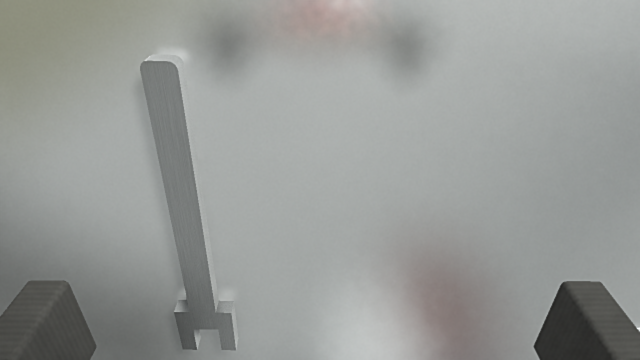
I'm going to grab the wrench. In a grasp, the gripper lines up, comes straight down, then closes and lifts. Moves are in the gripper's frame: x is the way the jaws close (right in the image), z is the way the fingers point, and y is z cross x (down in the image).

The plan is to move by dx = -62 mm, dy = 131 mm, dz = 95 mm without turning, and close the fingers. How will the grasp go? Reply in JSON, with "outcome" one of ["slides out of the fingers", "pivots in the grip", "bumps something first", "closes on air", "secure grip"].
{"outcome": "secure grip"}
